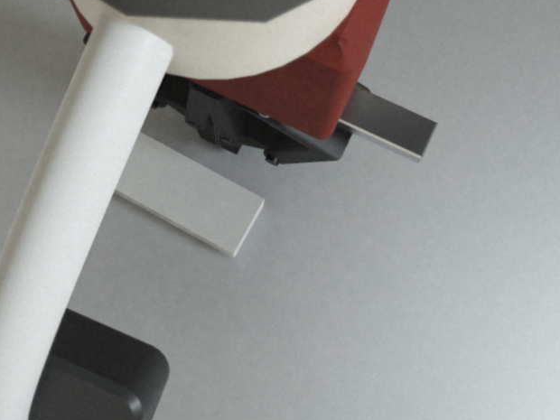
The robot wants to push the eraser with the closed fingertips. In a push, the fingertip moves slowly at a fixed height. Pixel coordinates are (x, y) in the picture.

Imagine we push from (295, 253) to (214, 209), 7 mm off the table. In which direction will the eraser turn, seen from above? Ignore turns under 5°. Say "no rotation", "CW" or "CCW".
no rotation

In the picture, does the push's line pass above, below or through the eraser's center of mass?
Through it

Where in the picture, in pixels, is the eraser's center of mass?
(180, 191)

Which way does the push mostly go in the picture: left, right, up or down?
left
